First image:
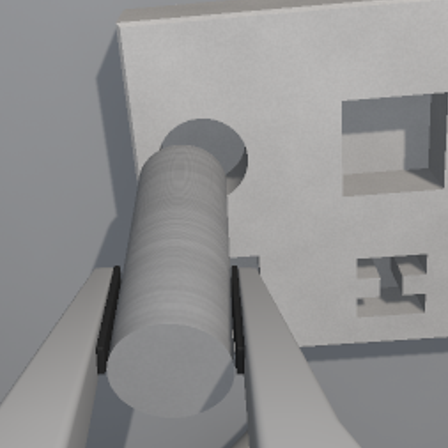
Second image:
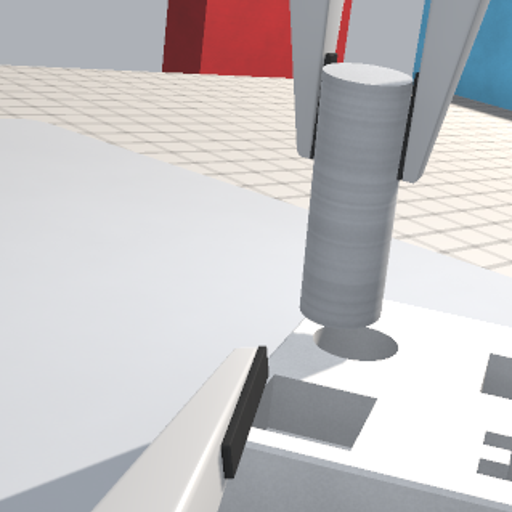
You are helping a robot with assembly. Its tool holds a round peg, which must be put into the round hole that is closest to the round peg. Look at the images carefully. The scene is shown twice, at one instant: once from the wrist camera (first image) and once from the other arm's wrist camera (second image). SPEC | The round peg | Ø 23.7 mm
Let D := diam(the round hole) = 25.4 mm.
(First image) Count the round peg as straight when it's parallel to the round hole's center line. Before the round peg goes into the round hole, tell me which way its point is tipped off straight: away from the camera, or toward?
Toward
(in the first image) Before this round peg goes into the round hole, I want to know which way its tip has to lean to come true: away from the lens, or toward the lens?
Away from the lens
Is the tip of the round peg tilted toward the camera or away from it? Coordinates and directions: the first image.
toward
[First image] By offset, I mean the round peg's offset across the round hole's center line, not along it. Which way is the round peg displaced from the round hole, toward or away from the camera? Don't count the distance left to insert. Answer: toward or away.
away
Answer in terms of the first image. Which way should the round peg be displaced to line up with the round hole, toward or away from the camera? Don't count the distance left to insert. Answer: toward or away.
toward
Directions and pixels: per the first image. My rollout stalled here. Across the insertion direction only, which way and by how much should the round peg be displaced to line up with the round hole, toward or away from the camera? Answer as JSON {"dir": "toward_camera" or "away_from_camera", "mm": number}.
{"dir": "toward_camera", "mm": 2.8}
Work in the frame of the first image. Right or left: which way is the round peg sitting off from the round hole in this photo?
left
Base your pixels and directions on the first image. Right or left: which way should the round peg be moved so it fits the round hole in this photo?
right
